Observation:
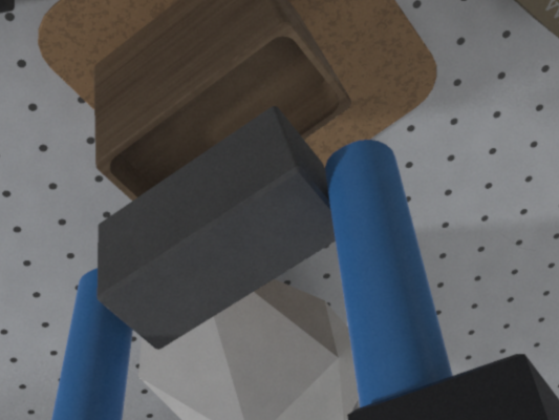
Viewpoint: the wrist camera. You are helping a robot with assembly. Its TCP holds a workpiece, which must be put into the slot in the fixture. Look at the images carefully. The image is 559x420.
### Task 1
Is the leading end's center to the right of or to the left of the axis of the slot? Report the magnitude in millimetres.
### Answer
left, 6.0 mm
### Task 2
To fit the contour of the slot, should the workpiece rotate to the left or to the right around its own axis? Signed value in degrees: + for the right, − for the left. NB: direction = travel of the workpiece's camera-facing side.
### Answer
-1
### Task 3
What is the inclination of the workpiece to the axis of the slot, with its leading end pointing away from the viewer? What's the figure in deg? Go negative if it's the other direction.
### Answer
+1
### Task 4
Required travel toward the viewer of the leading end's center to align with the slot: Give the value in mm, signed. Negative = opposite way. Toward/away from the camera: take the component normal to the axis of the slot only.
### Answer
+2.4
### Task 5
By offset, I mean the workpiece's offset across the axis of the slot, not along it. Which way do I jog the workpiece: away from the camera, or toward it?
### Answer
toward
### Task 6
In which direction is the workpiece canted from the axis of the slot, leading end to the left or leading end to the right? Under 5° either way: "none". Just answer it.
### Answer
none
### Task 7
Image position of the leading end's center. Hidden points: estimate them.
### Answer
(209, 193)
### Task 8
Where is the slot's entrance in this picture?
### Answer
(224, 135)
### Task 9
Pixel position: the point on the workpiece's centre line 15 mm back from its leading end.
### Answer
(219, 241)
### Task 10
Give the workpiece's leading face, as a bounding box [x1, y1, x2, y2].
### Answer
[101, 107, 318, 271]
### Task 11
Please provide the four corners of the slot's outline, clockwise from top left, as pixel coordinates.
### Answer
(102, 165), (285, 29), (345, 104), (170, 227)
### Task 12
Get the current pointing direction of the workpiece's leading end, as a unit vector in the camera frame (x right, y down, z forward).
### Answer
[-0.12, -0.50, 0.86]
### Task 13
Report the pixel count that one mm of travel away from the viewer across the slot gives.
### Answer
3.9
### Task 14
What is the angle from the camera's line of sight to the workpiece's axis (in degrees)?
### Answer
37°
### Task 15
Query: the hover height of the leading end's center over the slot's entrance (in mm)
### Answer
15.5 mm
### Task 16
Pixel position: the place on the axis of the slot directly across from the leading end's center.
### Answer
(236, 176)
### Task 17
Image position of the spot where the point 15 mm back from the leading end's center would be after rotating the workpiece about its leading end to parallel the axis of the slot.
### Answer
(221, 242)
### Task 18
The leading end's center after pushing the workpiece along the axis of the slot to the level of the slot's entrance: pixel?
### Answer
(199, 151)
